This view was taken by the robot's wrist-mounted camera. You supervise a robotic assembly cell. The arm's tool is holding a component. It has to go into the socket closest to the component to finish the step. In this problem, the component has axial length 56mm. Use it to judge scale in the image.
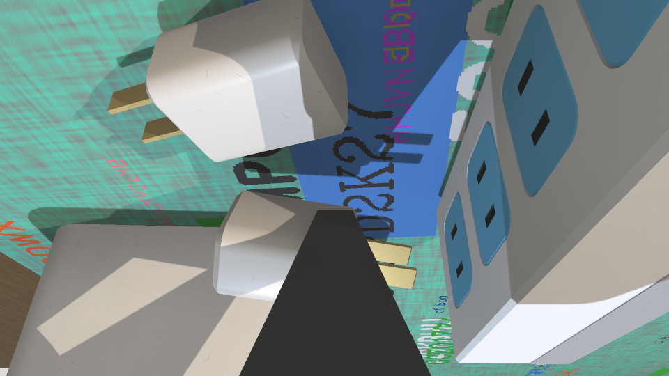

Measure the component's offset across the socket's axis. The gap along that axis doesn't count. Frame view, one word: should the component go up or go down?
up
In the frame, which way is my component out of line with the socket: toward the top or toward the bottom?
bottom
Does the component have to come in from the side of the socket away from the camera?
No
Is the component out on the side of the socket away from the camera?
No
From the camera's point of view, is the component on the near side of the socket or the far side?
The near side.
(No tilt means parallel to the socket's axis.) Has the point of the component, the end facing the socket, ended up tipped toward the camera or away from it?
Away from it
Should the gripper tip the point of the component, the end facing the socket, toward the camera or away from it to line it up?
Toward the camera
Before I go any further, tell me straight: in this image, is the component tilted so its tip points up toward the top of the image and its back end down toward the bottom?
No
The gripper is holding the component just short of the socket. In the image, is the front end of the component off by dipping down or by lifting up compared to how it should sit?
down
